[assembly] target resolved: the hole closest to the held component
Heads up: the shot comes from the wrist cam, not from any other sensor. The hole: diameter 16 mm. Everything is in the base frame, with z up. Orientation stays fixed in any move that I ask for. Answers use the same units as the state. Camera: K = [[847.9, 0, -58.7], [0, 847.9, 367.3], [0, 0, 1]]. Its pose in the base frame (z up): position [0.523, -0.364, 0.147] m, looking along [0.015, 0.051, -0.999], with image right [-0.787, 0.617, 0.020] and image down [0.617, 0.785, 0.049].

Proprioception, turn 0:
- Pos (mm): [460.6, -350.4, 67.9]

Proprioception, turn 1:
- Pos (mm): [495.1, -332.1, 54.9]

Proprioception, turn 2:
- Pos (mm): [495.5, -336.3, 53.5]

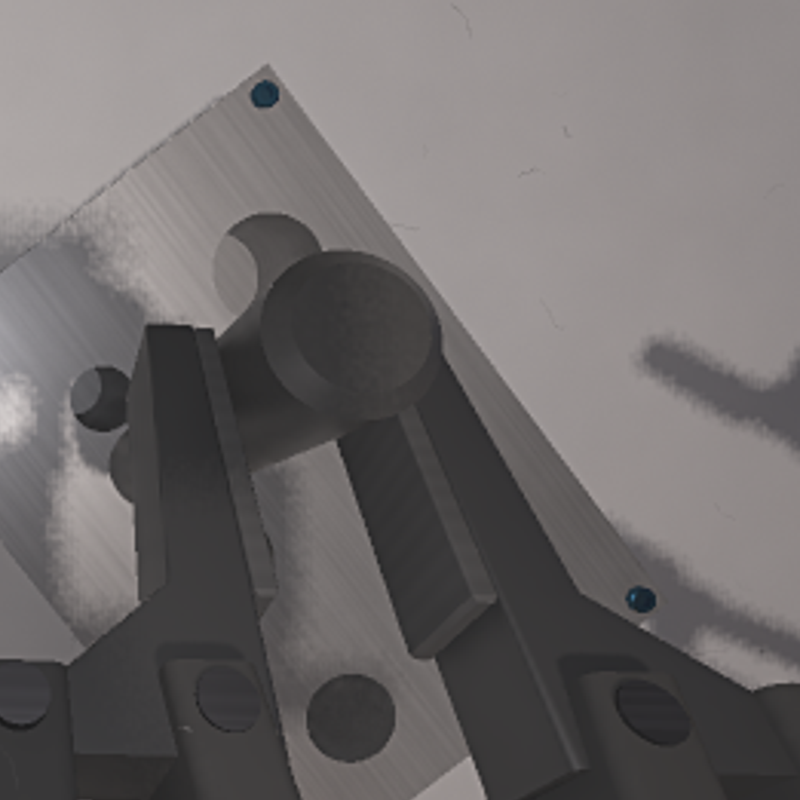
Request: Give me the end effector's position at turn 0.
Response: [460.6, -350.4, 67.9]

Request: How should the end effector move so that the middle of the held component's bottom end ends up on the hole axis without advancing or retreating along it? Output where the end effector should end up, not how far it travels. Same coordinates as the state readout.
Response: [489.2, -343.3, 53.5]
